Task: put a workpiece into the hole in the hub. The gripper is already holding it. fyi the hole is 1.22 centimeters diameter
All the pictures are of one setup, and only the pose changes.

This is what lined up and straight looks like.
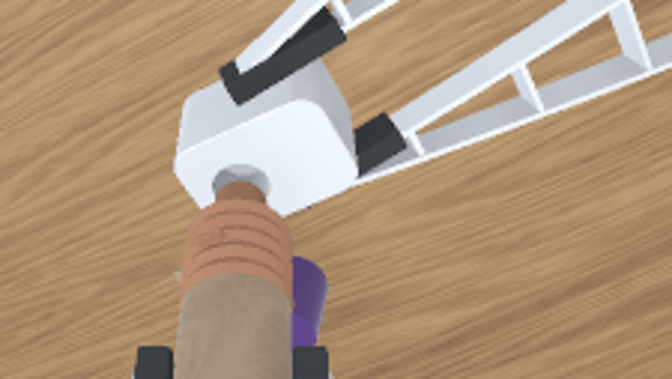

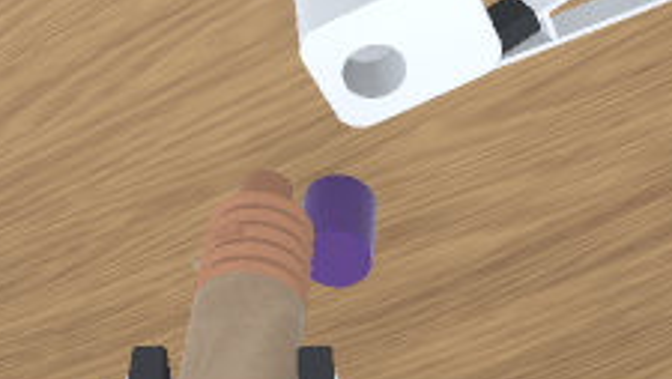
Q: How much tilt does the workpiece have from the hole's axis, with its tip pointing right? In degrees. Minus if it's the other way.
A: 7

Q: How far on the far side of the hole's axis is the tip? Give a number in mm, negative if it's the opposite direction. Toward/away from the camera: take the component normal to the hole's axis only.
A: 24.9

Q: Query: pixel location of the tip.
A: (267, 188)

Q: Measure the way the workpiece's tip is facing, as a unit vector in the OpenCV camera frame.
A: [0.08, -0.55, 0.83]

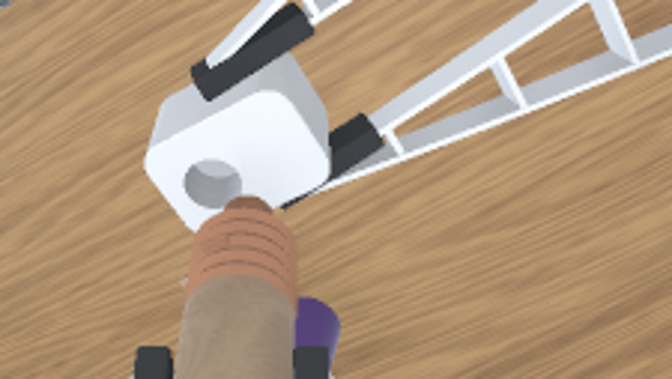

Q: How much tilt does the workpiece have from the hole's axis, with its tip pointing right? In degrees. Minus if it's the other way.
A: 0

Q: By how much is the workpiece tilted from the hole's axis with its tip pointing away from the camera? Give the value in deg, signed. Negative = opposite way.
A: 0

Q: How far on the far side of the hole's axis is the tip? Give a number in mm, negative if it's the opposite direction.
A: 5.1

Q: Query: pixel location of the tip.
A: (248, 215)

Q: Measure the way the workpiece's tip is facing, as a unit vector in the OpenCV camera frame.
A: [0.01, -0.42, 0.91]

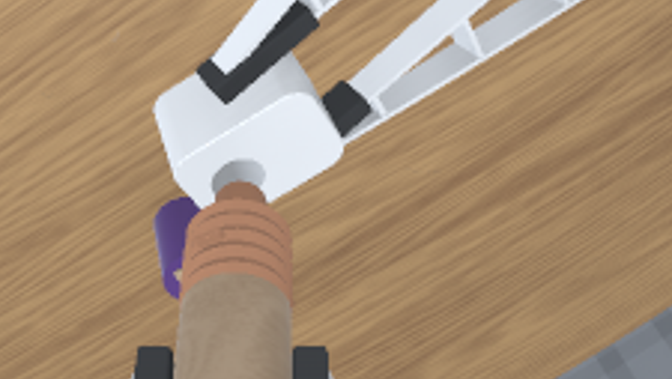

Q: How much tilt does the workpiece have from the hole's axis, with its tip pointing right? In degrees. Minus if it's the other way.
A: 14

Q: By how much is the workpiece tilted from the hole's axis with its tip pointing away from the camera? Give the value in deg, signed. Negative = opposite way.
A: 11

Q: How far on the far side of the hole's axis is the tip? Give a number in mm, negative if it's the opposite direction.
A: -4.3

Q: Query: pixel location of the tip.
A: (240, 200)

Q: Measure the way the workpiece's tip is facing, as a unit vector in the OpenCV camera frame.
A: [-0.01, -0.49, 0.87]

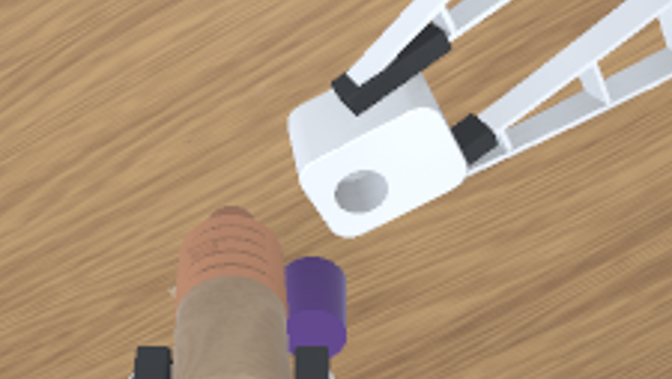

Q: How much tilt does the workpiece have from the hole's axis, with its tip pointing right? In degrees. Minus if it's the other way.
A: 2

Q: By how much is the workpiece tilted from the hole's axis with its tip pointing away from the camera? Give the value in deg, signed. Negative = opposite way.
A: 9

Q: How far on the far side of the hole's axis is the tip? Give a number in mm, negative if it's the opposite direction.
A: -6.2

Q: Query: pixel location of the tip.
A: (231, 226)

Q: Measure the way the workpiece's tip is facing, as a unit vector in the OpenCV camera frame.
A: [-0.05, -0.36, 0.93]
